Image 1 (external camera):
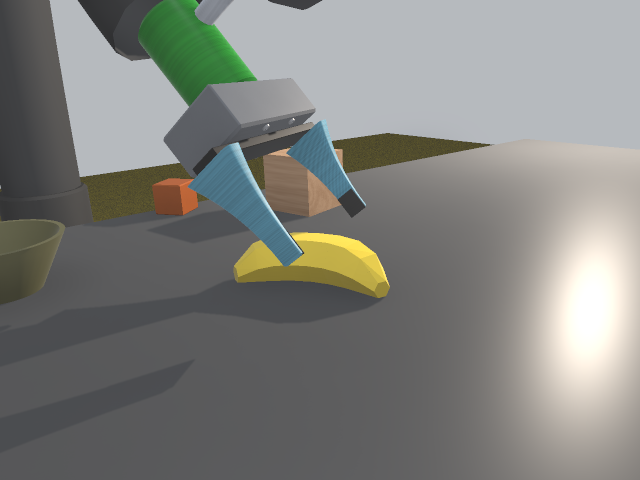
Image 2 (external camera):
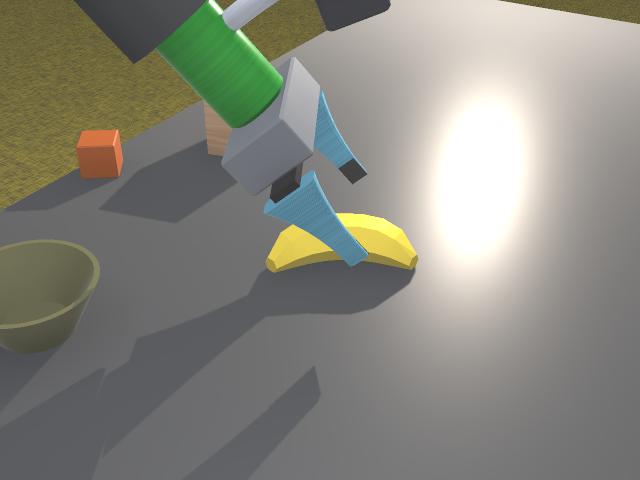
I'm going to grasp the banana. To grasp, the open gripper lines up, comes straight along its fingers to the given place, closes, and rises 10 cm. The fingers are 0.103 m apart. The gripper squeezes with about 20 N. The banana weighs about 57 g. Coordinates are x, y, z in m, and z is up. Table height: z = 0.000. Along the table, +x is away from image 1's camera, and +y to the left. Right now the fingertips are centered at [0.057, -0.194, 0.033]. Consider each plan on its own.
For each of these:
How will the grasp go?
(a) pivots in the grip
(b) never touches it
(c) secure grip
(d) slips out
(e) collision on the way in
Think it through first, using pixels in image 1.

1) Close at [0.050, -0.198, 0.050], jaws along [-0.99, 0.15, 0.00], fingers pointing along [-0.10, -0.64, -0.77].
Open fingertips: [325, 236] and [345, 191]
Their height above the table: 0.050 m
Way in: clear.
Between the pads: nothing. They close 0.023 m short of it.
Answer: b

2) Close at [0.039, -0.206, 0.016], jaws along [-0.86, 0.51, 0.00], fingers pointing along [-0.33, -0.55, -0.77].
Open fingertips: [309, 298] and [384, 243]
Their height above the table: 0.016 m
Way in: clear.
The fingers overlap it by 0.023 m from their tips.
Width at the pads: 0.033 m
Once gripped, the pads press on it about 15° from head-on.
Weight: about 57 g
Center of mass: [313, 261]
The pads can hold that.
Answer: c

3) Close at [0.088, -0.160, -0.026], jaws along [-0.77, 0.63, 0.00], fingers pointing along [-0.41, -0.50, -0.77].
Open fingertips: [235, 323] and [329, 275]
Their height above the table: -0.026 m
Way in: a finger hits the table at [203, 279].
Answer: e

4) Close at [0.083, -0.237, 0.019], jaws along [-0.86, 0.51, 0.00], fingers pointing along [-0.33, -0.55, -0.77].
Open fingertips: [358, 263] and [416, 220]
Their height above the table: 0.019 m
Way in: a finger hits the banana at [334, 246].
Answer: e
